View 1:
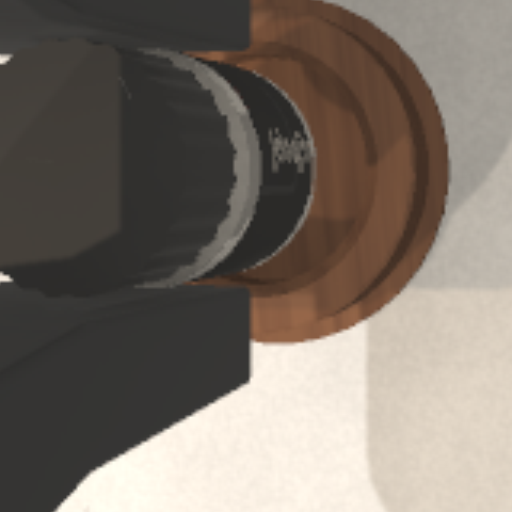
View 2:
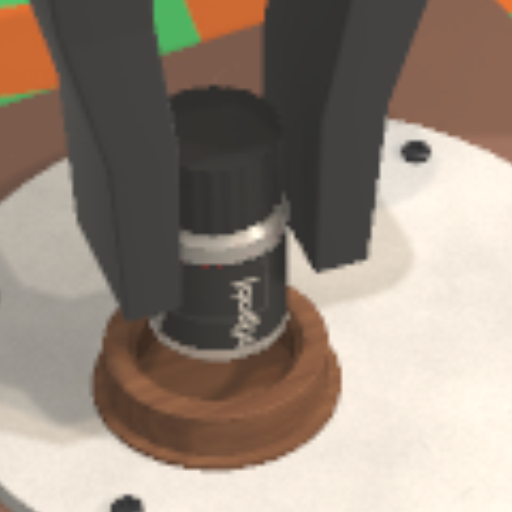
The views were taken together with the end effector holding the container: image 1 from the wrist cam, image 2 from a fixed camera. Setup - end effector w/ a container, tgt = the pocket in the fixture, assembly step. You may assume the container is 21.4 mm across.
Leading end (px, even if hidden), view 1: (221, 169)
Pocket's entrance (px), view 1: (250, 169)
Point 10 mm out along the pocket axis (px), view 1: (220, 169)
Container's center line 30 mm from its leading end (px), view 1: (105, 168)
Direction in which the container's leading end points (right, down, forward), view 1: [0.35, 0.00, 0.94]
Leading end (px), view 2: (218, 322)
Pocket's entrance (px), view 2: (215, 339)
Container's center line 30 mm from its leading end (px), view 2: (214, 170)
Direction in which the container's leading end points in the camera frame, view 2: [0.02, 0.74, 0.67]
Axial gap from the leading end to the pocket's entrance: 5.0 mm
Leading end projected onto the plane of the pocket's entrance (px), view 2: (219, 346)
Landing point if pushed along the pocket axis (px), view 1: (236, 169)
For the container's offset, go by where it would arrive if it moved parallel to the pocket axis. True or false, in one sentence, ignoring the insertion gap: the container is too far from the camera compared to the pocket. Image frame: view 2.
False, it is not too far from the camera.
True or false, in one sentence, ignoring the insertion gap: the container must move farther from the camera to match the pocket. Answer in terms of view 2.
True, it must move farther from the camera.
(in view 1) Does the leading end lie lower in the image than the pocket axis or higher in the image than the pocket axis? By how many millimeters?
0.0 mm
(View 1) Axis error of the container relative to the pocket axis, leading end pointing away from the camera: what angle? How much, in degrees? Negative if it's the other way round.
0
